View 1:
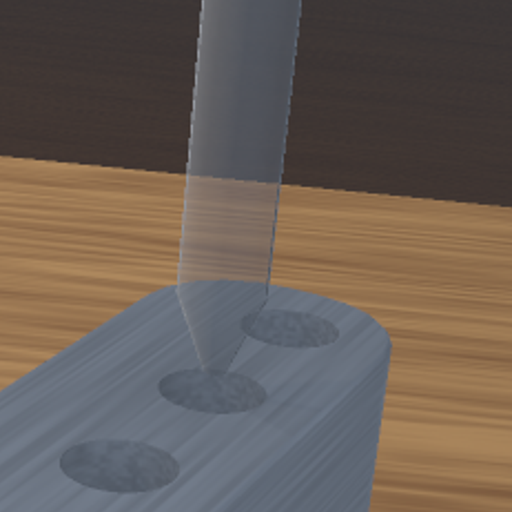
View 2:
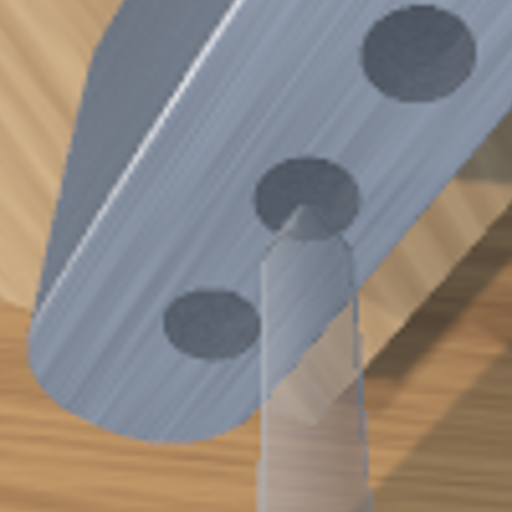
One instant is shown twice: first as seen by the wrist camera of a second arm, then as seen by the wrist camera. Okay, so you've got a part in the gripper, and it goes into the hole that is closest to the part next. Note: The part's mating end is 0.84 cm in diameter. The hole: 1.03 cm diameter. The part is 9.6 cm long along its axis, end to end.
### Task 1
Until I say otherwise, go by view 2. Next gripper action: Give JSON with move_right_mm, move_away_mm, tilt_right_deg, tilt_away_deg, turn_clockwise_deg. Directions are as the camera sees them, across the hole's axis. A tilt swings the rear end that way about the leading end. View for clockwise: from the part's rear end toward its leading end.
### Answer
{"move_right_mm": 0.0, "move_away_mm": 0.1, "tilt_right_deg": 0, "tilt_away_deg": 0, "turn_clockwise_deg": 0}
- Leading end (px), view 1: [214, 371]
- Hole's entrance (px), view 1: [212, 390]
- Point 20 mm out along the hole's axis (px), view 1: [231, 183]
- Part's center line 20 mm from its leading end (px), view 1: [235, 162]
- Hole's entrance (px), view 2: [307, 200]
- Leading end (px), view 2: [307, 212]
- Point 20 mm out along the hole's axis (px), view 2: [308, 344]
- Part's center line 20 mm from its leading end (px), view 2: [311, 359]
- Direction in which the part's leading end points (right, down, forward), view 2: [-0.04, -0.70, 0.71]
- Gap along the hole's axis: 2.0 mm
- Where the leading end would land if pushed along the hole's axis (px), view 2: [307, 199]
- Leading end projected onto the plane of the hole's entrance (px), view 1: [212, 390]
